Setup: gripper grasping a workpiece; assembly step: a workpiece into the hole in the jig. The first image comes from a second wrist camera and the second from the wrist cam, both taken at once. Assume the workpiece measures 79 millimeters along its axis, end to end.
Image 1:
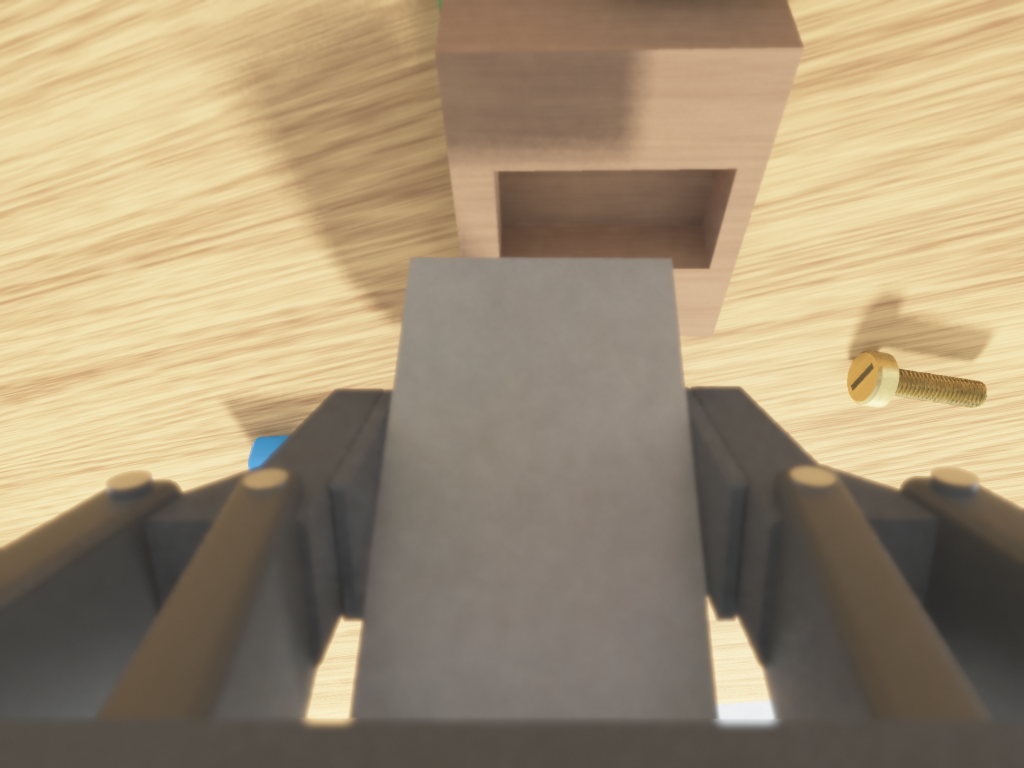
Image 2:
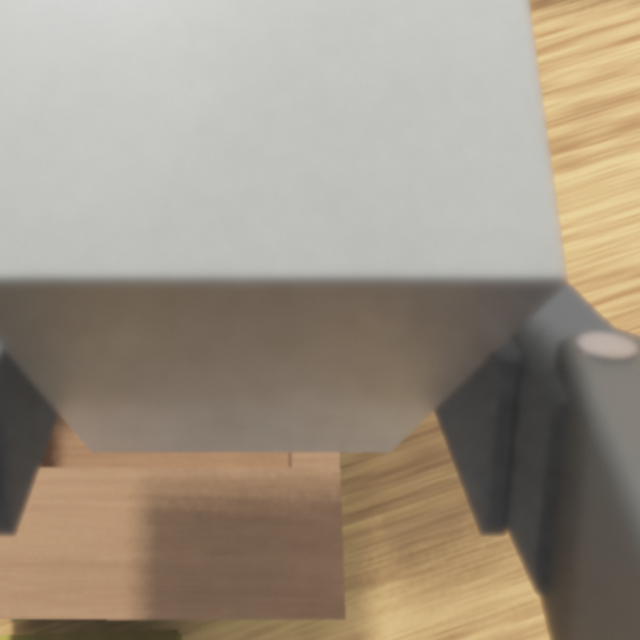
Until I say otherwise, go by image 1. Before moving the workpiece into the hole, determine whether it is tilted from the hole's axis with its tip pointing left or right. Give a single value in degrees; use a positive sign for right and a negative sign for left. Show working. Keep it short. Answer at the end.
Tip at (540, 303)
50 mm back along its center line: (536, 577)
If it were straight, that would be at (542, 572)
The difference has a component of 7.1 px left
At about 6.89 px/mm, that's 7.1 / 6.89 = 1.0 mm
Its tail end leans asin(1.0 / 50) = 1° that way, so its tip points right
So: 1

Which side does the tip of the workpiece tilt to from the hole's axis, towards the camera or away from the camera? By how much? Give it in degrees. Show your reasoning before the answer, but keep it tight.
If it were straight, the workpiece would be seen about 50° from end-on
It's seen about 53° from end-on
Its tail end leans 53 - 50 = 3° away from the camera, so its tip points towards the camera
So: Towards, 3°

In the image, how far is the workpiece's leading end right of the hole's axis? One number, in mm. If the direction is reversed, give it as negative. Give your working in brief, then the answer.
Tip at (540, 303), hole at (609, 223)
Gap along the axis ≈ 20.3 mm
Pushed straight in, it lands at (539, 223)
Its miss has a component of 69.4 px left
Scale that way ≈ 5.11 px/mm
Offset = 69.4 / 5.11 = 13.6 mm
So: -13.6

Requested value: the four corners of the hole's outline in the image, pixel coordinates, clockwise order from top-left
(493, 171), (737, 168), (709, 268), (500, 270)

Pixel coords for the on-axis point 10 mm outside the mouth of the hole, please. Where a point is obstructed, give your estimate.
(612, 261)

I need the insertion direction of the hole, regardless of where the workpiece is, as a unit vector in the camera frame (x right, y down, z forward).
[0.01, -0.83, 0.56]

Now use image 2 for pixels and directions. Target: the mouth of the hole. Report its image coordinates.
(160, 387)

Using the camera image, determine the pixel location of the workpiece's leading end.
(240, 365)

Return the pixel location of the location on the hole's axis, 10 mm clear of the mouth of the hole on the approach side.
(155, 377)

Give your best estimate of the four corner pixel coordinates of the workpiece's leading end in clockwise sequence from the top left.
(100, 284), (379, 284), (390, 452), (91, 452)

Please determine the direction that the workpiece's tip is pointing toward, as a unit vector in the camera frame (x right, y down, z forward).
[0.00, 0.37, 0.93]

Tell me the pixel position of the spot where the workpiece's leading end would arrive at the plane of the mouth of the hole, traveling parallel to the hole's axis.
(240, 387)
